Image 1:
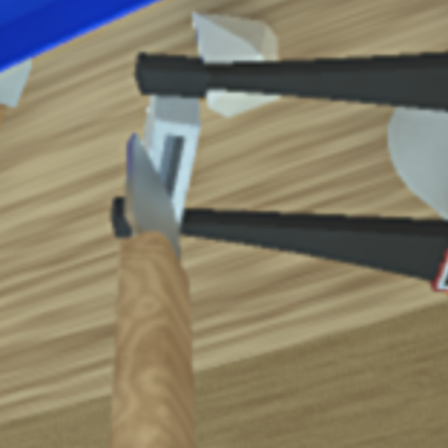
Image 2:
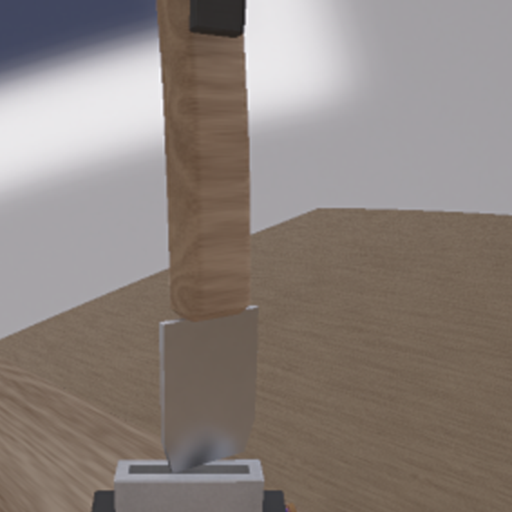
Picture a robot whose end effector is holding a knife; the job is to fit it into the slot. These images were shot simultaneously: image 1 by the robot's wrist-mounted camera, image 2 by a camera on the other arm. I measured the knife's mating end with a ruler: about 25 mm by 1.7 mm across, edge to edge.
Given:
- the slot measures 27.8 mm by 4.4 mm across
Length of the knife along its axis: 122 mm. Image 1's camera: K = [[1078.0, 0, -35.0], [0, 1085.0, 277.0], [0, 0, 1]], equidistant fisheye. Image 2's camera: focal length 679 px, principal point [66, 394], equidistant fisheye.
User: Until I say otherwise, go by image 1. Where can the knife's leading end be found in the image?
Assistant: [153, 168]
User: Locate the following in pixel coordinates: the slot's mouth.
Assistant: [165, 187]
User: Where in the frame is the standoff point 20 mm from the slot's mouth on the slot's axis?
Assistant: [165, 239]
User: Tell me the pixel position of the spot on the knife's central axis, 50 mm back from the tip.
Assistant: [154, 309]
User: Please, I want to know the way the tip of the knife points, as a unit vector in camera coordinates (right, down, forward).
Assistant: [0.14, -0.60, 0.79]
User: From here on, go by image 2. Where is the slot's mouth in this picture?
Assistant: [189, 469]
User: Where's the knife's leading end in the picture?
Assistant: [208, 461]
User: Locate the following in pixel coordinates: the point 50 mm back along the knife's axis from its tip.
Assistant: [210, 245]
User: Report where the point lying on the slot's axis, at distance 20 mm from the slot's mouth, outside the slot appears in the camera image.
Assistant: [188, 387]
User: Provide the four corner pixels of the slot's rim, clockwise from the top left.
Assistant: [129, 465], [248, 464], [250, 473], [127, 474]
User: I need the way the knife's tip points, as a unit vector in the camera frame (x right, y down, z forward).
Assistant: [0.06, 0.93, 0.37]
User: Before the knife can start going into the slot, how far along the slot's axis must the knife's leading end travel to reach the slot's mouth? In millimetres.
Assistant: 0.2 mm
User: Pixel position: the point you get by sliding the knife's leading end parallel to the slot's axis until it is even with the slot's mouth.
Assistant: [208, 462]
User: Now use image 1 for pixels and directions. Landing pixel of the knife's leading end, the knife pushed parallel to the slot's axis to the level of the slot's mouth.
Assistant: [153, 168]
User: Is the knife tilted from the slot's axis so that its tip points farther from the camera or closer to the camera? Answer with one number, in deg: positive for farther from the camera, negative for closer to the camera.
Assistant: +0.5
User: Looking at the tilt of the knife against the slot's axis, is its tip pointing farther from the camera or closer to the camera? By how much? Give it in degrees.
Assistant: Farther, 0.5 deg
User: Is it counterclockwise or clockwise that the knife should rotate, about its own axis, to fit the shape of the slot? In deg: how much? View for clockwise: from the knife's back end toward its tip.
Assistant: Clockwise, 33.4 deg
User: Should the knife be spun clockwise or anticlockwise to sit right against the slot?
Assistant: clockwise
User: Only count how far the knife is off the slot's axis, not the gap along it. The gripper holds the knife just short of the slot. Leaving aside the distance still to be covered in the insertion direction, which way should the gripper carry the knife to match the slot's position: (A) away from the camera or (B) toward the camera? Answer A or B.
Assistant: A
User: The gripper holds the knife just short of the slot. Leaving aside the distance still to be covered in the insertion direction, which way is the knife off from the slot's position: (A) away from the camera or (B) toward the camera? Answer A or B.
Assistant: B
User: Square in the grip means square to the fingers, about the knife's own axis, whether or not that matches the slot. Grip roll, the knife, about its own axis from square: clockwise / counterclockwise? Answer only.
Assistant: Counterclockwise
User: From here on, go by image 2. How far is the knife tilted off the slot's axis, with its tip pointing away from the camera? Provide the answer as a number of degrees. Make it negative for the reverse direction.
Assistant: +0.4
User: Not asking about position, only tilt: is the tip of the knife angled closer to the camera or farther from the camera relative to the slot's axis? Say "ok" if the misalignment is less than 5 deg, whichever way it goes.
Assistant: ok
